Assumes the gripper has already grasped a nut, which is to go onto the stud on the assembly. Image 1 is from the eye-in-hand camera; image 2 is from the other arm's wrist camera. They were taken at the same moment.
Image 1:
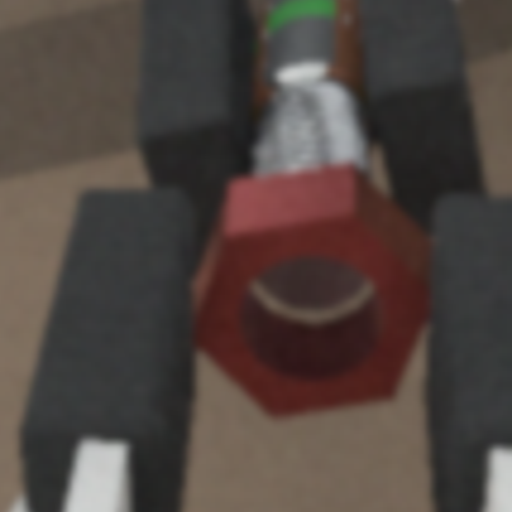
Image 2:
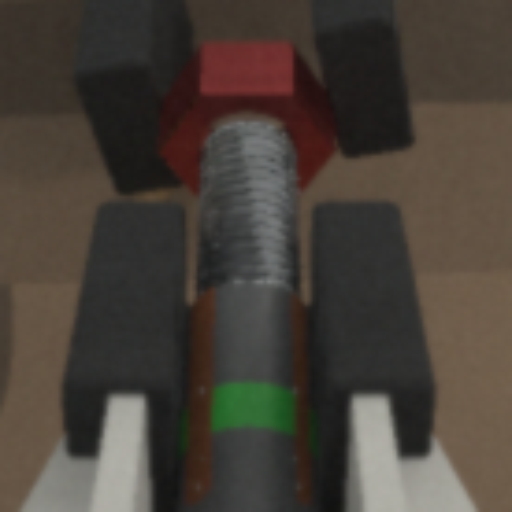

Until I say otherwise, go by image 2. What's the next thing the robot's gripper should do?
It's lined up and straight, so push it straight on.
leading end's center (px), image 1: (313, 261)
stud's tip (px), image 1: (311, 260)
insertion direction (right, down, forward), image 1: [-0.01, -0.47, 0.88]
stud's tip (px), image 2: (248, 154)
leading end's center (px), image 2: (247, 152)
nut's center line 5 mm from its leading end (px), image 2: (247, 122)
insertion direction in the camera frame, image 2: [0.00, 0.67, -0.74]
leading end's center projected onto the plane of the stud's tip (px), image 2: (247, 153)
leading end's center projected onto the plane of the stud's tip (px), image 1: (313, 260)
